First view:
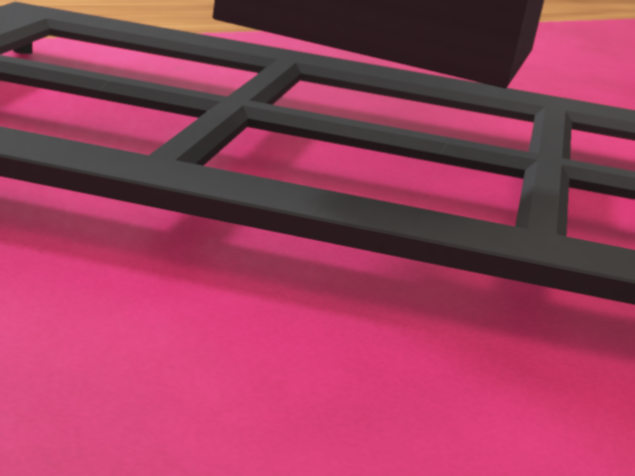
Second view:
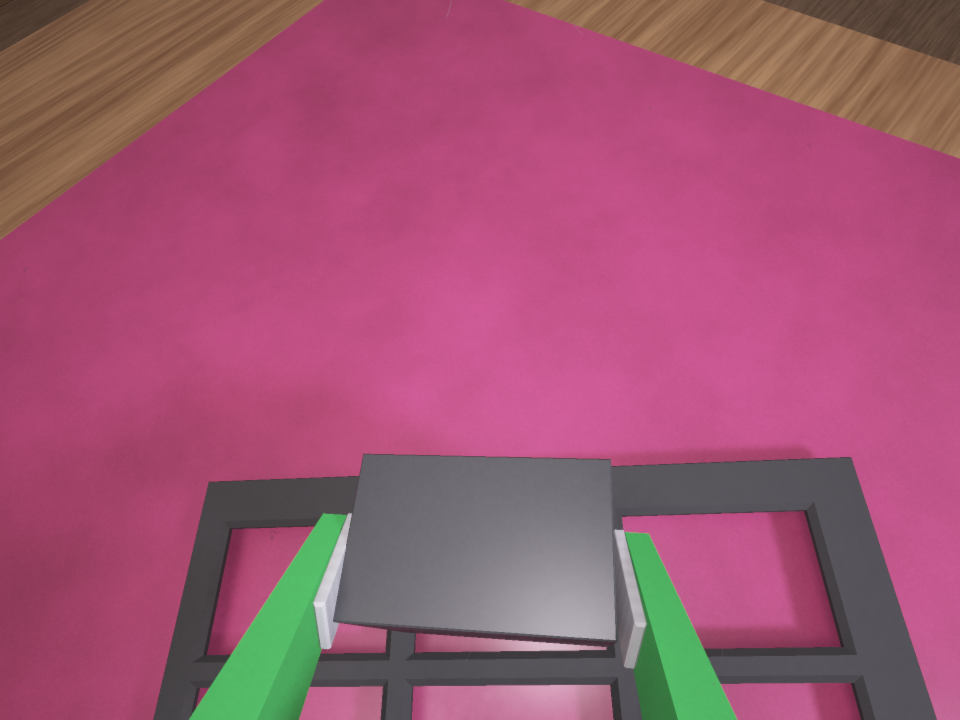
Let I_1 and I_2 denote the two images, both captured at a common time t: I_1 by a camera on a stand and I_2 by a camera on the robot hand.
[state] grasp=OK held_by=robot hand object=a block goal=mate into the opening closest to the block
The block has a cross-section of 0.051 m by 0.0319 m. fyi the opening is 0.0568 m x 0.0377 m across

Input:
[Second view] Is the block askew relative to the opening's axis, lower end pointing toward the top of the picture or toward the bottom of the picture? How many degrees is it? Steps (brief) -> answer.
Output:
Lower end at [506, 572]
30 mm back along its center line: [490, 554]
If it were straight, that would be at [496, 557]
The difference has a component of 3.3 px toward the top of the picture
At about 4.8 px/mm, that's 3.3 / 4.8 = 0.7 mm
Its tail end leans asin(0.7 / 30) = 1° that way, so its lower end points toward the bottom of the picture
Answer: down, 1 deg

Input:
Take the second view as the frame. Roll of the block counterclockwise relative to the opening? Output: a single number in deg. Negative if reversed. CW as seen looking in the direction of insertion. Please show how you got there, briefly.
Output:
Across its lower end, its midline runs from [502, 639] to [509, 512]
Matched to the opening, that would run from [507, 639] to [505, 512]
So it's rolled about 4° clockwise
Answer: -4

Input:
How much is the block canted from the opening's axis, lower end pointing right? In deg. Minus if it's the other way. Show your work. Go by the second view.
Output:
Lower end at [506, 572]
30 mm back along its center line: [490, 554]
If it were straight, that would be at [496, 557]
The difference has a component of 5.6 px left
At about 4.53 px/mm, that's 5.6 / 4.53 = 1.2 mm
Its tail end leans asin(1.2 / 30) = 2° that way, so its lower end points right
Answer: 2

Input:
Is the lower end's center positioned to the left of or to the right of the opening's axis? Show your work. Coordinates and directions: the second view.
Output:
Lower end at [506, 572], opening at [507, 581]
Gap along the axis ≈ 22.8 mm
Pushed straight in, it lands at [511, 581]
Its miss has a component of 4.8 px right
Scale that way ≈ 3.27 px/mm
Offset = 4.8 / 3.27 = 1.5 mm
Answer: right

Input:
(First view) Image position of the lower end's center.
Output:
[379, 36]

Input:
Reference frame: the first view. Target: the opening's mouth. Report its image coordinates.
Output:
[368, 160]

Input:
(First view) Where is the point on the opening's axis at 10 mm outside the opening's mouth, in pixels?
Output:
[376, 107]

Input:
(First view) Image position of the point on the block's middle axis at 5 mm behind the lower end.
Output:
[384, 8]

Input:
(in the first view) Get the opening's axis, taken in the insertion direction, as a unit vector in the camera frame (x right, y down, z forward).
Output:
[-0.13, 0.92, 0.37]

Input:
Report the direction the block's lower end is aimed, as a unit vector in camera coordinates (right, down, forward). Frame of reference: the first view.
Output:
[-0.16, 0.91, 0.39]

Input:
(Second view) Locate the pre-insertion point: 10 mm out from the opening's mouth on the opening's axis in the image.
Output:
[504, 577]

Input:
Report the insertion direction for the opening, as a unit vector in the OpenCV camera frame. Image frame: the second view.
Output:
[0.09, 0.46, 0.88]

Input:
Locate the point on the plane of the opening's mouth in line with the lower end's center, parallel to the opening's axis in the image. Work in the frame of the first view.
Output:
[360, 158]
